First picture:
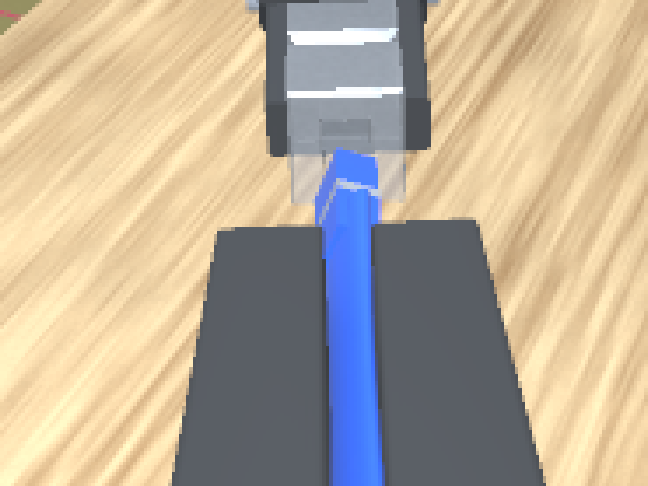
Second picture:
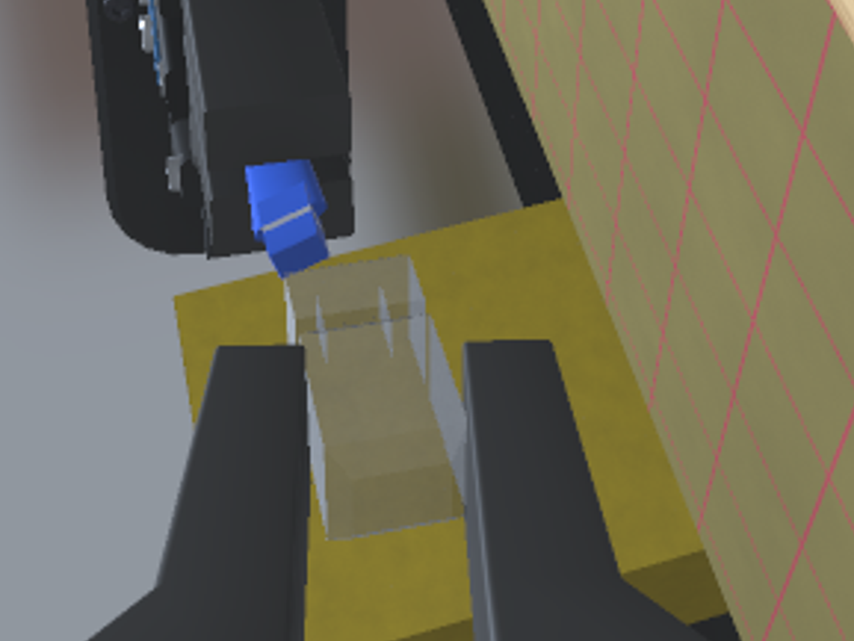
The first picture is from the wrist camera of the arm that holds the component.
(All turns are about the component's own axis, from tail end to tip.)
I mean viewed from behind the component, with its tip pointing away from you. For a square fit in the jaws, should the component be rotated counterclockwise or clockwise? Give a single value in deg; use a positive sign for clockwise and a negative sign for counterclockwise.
-21

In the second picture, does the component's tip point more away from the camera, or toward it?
toward

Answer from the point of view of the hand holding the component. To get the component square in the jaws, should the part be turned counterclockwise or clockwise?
counterclockwise
